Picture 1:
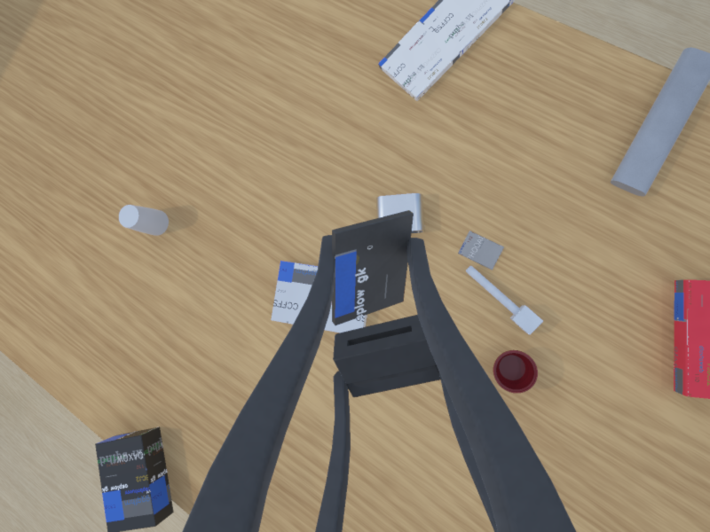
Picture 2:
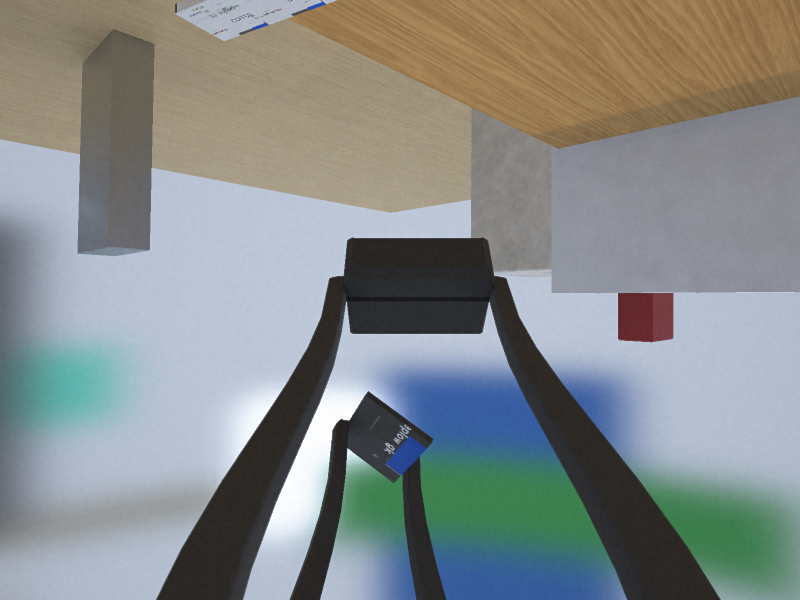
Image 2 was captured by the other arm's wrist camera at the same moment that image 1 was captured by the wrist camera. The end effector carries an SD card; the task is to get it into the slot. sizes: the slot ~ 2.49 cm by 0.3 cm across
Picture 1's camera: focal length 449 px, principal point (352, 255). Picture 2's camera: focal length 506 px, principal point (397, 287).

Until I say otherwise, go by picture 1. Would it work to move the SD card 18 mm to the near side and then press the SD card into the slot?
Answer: No. That move goes the wrong way. Tilt the SD card's rear end 20 degrees left and 6 degrees to the far side, pivoting on its leading end. Twist it 30 degrees clockwise, as seen from its rear end. Move the SD card 18 mm to the far side. Then slide it straight in.

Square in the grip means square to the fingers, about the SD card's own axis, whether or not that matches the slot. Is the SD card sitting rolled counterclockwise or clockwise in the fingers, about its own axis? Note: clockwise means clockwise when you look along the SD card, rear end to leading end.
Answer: counterclockwise
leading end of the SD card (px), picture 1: (368, 311)
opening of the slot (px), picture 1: (378, 336)
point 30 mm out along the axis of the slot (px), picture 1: (352, 274)
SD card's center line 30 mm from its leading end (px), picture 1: (373, 227)
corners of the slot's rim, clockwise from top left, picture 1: (347, 340), (411, 325), (412, 331), (347, 346)
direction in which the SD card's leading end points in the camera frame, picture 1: [-0.02, 0.82, 0.57]
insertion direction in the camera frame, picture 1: [0.33, 0.78, 0.53]
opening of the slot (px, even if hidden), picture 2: (415, 314)
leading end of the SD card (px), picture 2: (399, 416)
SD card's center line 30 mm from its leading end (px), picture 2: (368, 457)
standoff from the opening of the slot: 27 mm
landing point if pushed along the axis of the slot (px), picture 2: (399, 366)
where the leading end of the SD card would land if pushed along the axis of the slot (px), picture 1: (393, 369)
